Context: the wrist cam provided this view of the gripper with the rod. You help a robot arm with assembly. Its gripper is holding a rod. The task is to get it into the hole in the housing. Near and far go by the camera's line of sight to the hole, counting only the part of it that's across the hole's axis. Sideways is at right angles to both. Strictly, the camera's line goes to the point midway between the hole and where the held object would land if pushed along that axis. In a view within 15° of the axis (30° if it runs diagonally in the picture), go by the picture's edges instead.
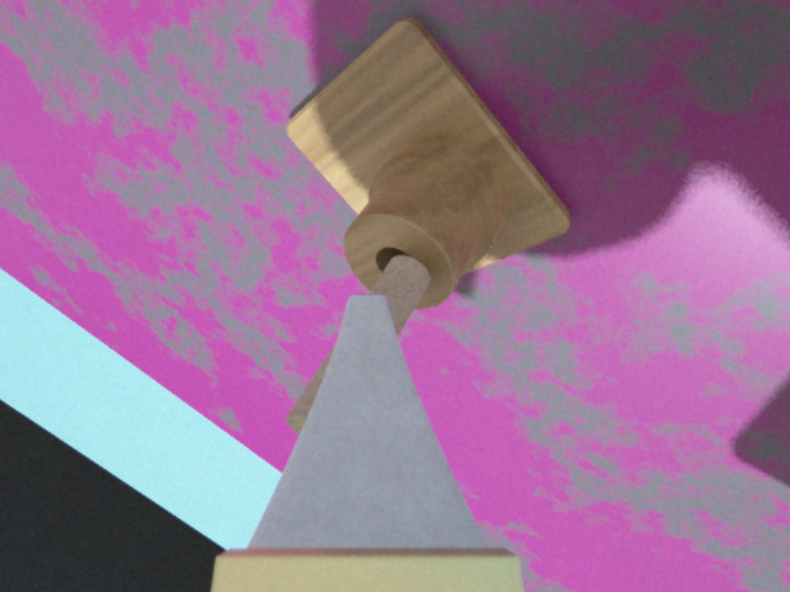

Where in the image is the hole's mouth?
[396, 265]

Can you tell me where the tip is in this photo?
[409, 272]

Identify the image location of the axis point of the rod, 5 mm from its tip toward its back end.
[395, 294]

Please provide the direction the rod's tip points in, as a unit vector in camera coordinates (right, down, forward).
[0.46, -0.66, 0.58]

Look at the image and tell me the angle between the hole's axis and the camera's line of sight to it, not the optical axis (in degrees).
49°

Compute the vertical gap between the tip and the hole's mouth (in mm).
1.3 mm

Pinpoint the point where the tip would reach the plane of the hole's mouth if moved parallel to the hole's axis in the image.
[413, 266]

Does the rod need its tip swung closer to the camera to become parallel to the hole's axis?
No

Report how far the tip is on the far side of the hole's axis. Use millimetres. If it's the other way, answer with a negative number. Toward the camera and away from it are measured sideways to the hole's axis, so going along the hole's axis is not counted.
-1.9

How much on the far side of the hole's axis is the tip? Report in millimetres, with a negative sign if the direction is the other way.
-1.9
